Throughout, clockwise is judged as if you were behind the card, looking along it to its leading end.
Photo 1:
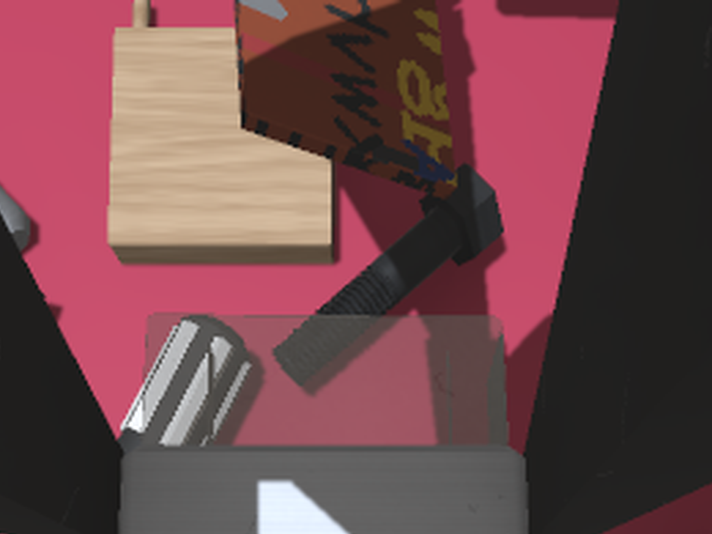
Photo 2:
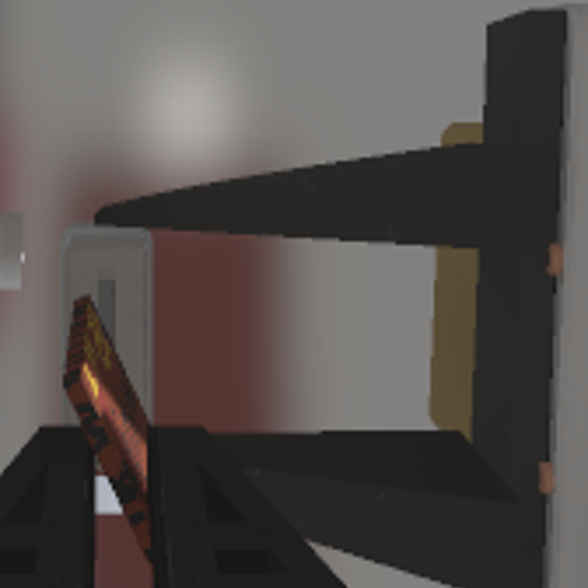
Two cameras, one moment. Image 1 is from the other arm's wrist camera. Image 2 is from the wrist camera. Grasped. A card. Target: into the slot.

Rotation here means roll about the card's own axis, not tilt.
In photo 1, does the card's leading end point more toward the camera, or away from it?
Toward
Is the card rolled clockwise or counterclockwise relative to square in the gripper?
Counterclockwise
